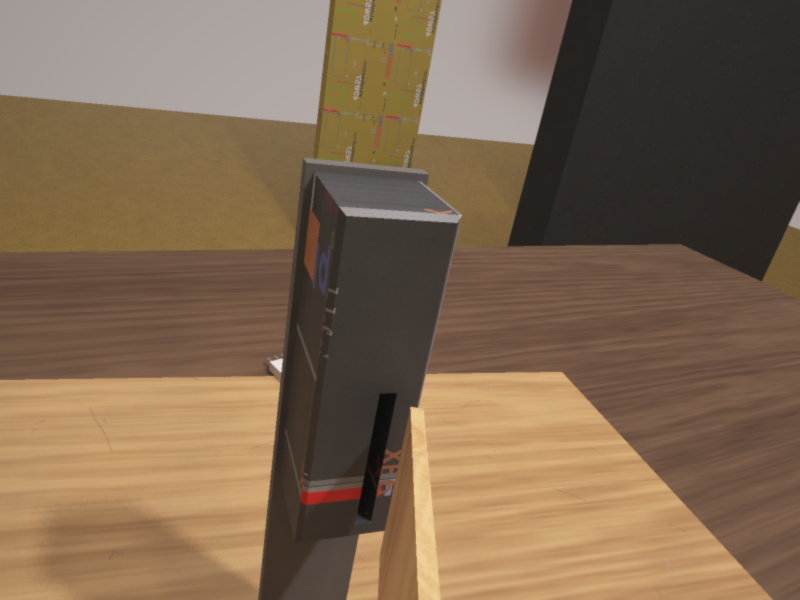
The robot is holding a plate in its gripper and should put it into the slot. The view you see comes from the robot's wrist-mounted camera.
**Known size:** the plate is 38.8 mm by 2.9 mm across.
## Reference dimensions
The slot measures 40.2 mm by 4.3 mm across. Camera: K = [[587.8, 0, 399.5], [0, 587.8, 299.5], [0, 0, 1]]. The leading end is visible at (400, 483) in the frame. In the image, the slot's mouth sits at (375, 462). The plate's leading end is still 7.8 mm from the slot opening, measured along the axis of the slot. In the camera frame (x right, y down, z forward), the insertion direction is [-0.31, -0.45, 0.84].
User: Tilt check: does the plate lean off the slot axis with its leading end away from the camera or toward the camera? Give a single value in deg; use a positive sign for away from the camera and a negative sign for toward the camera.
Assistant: 19

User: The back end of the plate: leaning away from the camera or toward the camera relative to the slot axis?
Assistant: toward

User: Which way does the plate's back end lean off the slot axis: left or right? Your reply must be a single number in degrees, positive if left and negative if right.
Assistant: 13

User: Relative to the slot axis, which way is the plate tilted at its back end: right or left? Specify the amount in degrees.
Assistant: 13° left

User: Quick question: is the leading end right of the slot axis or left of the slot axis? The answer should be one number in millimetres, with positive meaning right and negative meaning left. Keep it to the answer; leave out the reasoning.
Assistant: 3.6

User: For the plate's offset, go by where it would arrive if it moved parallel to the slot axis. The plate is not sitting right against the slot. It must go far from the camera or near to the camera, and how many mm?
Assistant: Near to the camera, by 1.8 mm.

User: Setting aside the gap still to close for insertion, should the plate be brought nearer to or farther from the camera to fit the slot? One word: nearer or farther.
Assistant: nearer

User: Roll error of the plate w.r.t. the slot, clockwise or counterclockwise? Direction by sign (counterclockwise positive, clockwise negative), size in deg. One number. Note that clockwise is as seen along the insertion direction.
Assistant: -3
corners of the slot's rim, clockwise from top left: (379, 393), (397, 392), (370, 522), (355, 524)
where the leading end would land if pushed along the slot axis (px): (390, 460)
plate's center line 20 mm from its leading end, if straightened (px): (432, 553)
